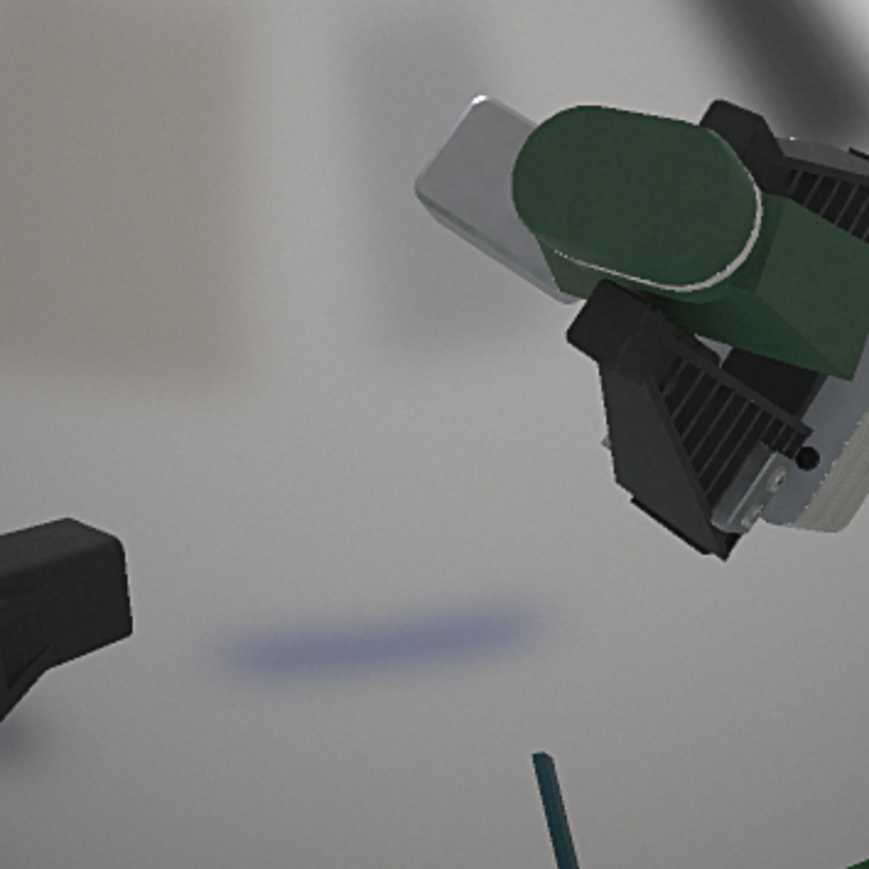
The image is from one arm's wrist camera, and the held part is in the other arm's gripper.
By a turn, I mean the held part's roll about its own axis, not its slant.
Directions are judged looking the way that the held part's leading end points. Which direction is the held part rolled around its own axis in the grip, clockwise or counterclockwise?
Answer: Clockwise
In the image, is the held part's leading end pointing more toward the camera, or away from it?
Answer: Toward
